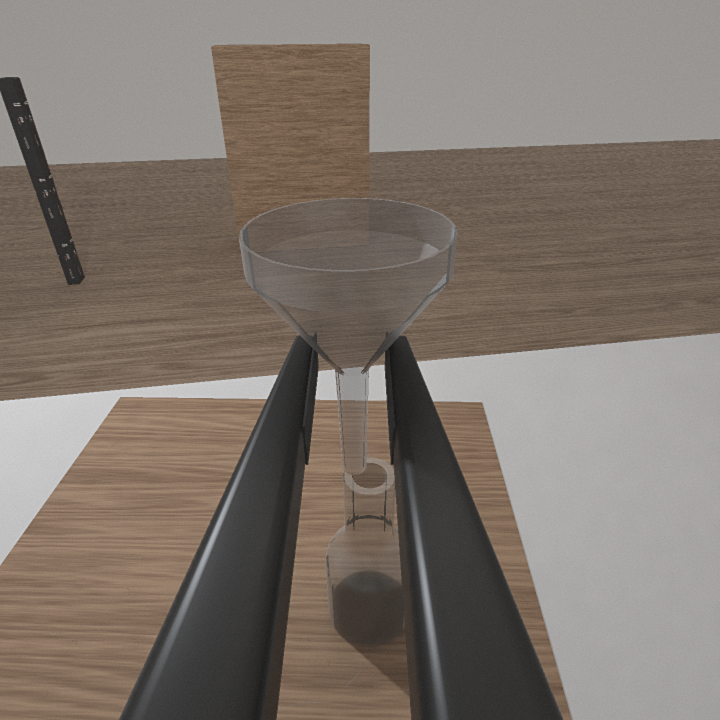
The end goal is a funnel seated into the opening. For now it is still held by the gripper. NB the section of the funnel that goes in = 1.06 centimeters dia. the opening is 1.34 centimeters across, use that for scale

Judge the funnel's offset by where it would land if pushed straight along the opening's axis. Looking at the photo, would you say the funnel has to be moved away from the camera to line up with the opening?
Yes

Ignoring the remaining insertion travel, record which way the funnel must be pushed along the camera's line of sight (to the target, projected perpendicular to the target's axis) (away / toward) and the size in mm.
Away, 8 mm

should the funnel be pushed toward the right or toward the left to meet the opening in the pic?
toward the right

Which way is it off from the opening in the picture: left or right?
Left
